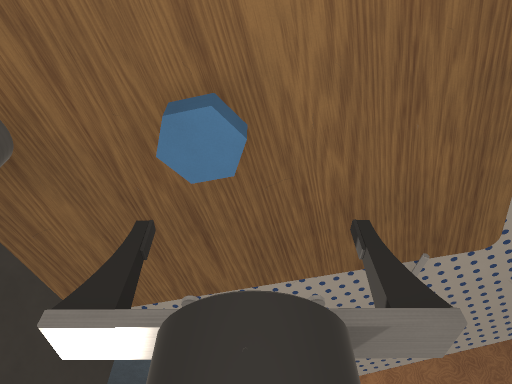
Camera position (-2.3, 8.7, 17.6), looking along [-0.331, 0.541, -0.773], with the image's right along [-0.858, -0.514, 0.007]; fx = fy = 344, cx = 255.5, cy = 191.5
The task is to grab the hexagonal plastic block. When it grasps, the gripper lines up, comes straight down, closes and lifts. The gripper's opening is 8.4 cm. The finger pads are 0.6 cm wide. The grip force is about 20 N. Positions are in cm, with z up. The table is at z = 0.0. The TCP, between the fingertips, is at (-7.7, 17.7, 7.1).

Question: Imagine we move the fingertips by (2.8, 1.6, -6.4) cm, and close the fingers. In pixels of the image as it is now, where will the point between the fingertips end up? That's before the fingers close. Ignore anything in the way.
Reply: (197, 144)

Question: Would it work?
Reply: Yes

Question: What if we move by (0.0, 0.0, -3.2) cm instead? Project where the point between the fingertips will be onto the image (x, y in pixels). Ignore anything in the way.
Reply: (253, 178)

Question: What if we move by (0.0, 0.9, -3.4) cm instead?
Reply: (244, 188)

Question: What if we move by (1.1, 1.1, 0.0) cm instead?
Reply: (218, 229)
